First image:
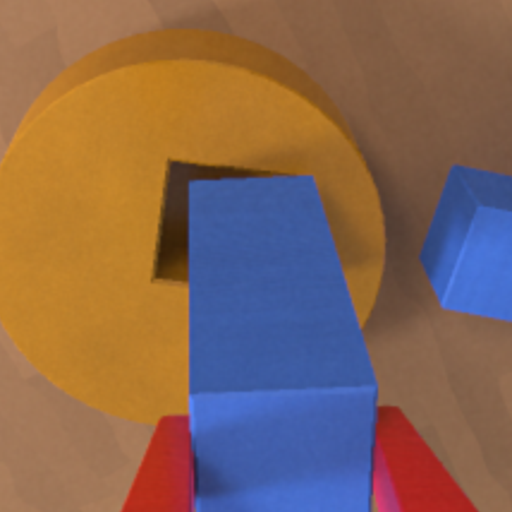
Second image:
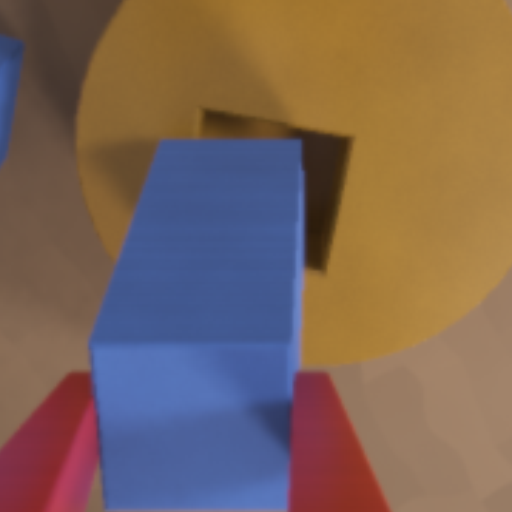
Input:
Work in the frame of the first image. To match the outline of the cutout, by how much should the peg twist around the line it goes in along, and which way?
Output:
Clockwise, 11°.
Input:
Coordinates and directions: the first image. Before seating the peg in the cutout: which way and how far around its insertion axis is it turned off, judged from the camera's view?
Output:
counterclockwise 11°
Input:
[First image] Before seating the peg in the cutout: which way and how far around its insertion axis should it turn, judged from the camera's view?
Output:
clockwise 11°
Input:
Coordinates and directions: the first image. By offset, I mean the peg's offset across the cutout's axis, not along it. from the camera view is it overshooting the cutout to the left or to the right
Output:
to the right
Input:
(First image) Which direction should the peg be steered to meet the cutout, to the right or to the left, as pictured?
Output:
It should be steered to the left.
